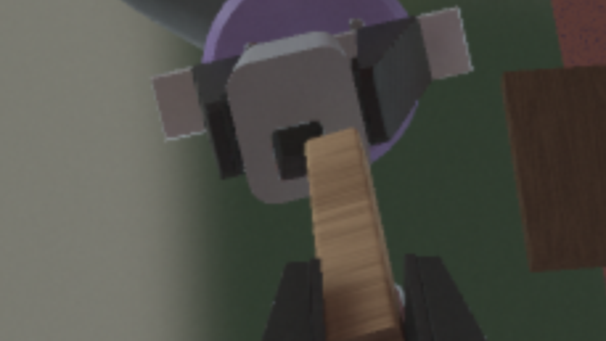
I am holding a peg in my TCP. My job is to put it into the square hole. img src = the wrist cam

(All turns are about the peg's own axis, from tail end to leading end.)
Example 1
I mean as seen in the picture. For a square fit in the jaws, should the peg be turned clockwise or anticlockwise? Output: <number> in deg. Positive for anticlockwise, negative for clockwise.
-15
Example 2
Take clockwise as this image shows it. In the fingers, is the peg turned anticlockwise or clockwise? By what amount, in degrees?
anticlockwise, 15°
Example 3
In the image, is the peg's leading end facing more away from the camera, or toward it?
away
